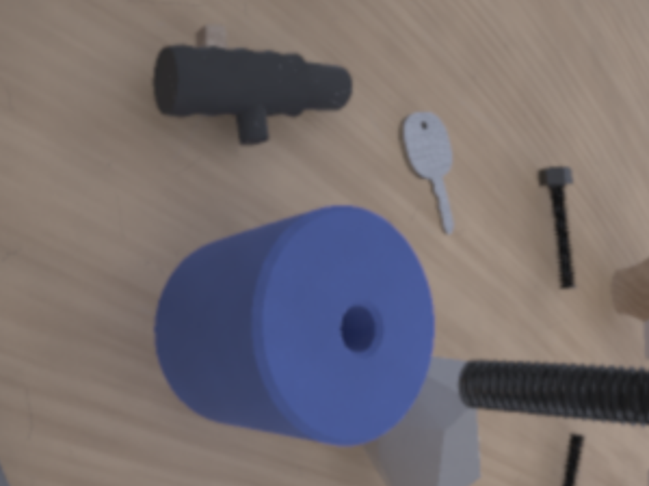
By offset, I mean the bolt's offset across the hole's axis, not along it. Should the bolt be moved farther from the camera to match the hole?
No

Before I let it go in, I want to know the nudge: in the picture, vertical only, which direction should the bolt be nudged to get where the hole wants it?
Up
